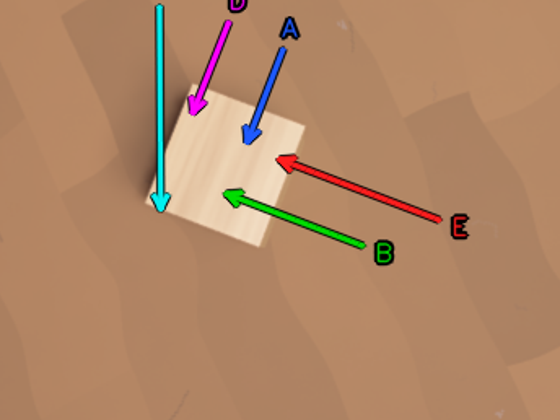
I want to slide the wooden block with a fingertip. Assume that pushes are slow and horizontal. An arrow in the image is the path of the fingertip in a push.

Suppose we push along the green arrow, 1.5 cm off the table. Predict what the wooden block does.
It slides, and turns clockwise by about 35° (seen from above).
